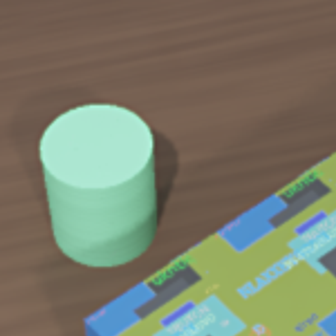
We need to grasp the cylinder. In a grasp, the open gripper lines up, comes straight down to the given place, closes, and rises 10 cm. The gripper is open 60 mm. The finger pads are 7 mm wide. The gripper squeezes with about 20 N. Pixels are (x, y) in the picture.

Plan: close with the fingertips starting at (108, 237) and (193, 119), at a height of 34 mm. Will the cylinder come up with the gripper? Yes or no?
No
